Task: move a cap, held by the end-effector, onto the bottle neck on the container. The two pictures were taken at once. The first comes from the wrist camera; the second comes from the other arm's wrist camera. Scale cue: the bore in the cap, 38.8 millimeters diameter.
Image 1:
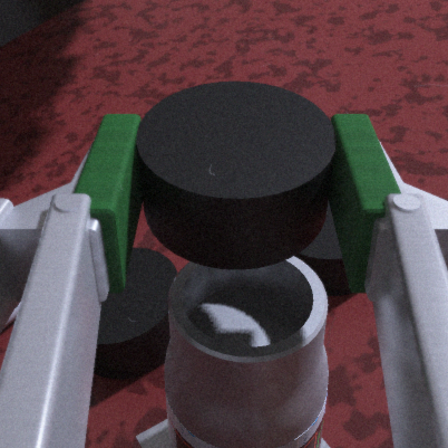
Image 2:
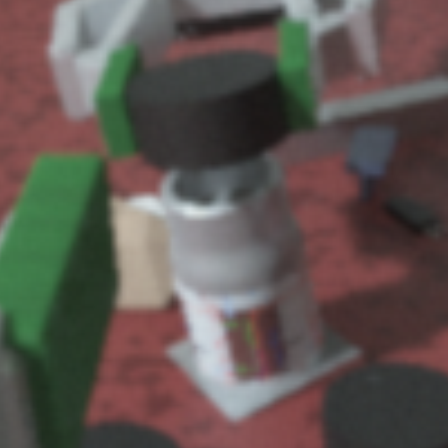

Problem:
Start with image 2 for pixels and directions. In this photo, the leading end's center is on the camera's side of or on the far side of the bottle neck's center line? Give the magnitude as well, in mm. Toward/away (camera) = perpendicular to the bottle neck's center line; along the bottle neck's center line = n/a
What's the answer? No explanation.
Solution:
camera's side, 12.4 mm

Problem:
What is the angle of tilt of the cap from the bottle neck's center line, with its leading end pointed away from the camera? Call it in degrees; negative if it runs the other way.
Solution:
-6

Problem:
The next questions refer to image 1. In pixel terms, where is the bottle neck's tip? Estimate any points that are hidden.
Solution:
(247, 294)

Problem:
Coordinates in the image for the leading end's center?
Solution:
(235, 200)

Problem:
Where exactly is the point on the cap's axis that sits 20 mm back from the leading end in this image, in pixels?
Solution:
(236, 132)

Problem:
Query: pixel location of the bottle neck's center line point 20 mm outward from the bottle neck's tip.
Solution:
(249, 226)

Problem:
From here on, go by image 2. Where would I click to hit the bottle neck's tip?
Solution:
(221, 178)

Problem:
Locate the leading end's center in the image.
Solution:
(216, 142)

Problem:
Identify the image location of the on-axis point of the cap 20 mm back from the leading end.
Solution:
(202, 74)

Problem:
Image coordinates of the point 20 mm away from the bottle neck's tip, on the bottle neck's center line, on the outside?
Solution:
(208, 118)

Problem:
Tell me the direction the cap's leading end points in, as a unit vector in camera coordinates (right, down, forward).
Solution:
[0.16, 0.90, 0.41]

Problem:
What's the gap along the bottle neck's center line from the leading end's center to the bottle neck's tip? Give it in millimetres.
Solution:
18.1 mm

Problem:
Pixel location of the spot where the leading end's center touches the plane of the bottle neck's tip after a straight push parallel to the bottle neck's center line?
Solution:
(228, 197)

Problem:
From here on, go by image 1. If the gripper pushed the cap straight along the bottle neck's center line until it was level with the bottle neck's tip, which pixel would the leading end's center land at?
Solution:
(235, 259)

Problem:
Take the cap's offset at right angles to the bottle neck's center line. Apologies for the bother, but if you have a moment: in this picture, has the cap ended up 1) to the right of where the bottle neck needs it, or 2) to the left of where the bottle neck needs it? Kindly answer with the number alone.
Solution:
2

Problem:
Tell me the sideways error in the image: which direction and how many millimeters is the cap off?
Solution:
Left, 3.2 mm

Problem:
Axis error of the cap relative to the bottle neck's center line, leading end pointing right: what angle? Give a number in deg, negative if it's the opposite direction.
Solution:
0

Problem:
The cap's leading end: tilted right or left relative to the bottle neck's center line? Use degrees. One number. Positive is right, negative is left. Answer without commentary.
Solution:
0
